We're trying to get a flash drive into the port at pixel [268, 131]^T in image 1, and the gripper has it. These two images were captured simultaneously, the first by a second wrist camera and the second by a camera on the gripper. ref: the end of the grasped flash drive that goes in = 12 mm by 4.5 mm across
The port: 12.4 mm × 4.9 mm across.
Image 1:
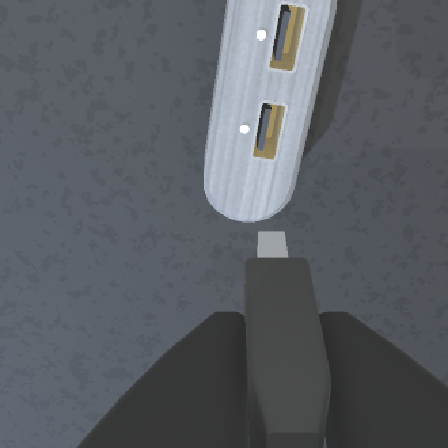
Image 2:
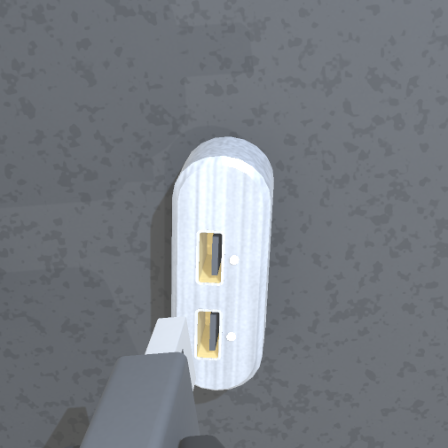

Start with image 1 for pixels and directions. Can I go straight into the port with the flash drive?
Not yet. Turn the flash drive 9° clockwise, as seen from its back end. Move the flash drive 2.6 mm to the right and 6.7 mm nearer to the camera. Then slide it straight in.
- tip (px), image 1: [270, 260]
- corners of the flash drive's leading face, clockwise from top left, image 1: [257, 230], [284, 230], [281, 288], [256, 288]
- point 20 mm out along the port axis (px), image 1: [274, 172]
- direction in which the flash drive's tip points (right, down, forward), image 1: [0.00, -0.57, 0.82]
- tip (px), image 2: [177, 348]
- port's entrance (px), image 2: [210, 258]
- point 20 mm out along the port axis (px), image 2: [194, 312]
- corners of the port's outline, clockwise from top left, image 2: [199, 232], [222, 233], [220, 283], [198, 282]
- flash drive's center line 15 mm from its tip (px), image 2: [156, 419]
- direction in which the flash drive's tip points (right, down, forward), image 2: [-0.03, -0.30, 0.95]
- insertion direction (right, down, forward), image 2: [-0.03, -0.30, 0.95]
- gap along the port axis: 40.0 mm
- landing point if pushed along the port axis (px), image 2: [213, 228]
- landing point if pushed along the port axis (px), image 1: [259, 161]
